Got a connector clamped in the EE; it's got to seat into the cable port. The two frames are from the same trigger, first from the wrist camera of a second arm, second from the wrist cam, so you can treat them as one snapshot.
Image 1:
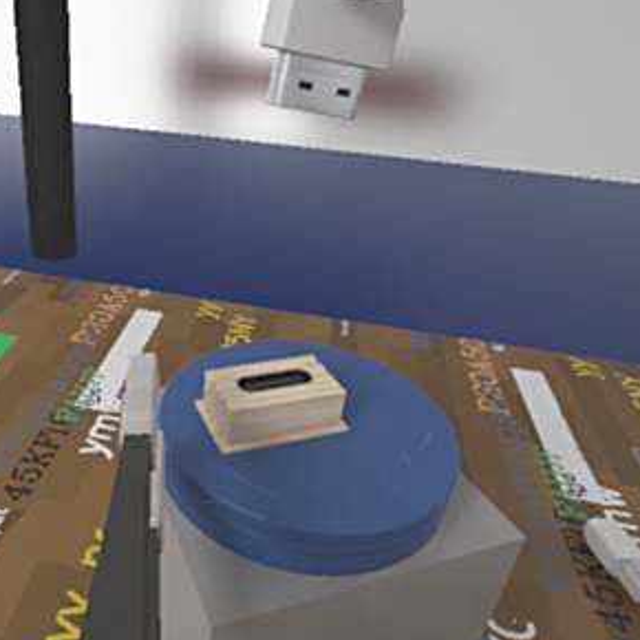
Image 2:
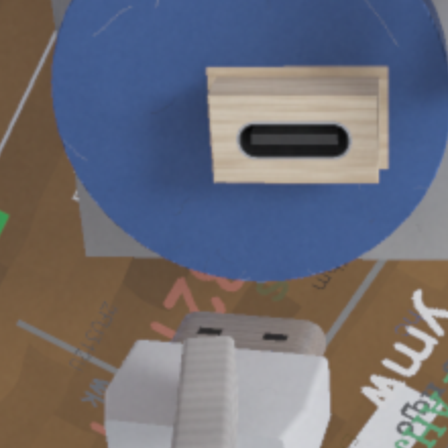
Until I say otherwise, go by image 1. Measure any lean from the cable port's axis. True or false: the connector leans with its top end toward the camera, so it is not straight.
False
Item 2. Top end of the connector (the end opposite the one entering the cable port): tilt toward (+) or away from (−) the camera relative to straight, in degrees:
-6°
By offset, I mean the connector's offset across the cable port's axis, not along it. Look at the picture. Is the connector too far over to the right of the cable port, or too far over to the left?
left
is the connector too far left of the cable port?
yes
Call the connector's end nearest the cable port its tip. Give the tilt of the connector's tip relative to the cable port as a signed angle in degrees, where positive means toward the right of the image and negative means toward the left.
-6°
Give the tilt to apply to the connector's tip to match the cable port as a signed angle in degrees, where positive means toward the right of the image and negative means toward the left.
+6°
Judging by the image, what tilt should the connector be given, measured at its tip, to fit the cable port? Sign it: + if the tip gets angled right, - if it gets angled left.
6°
